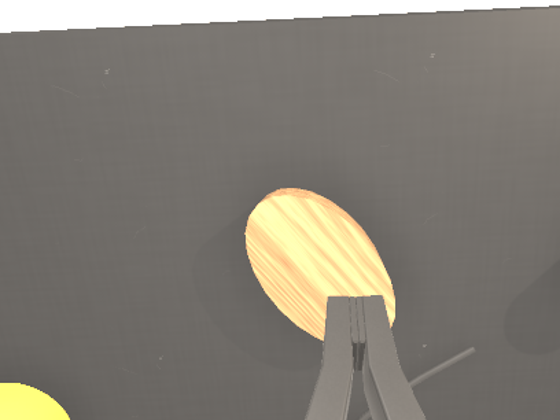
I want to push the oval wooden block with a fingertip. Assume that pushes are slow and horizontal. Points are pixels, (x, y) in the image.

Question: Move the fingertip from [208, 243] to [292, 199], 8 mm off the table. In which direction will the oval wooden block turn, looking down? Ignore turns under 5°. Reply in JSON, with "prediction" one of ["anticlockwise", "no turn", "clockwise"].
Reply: {"prediction": "clockwise"}
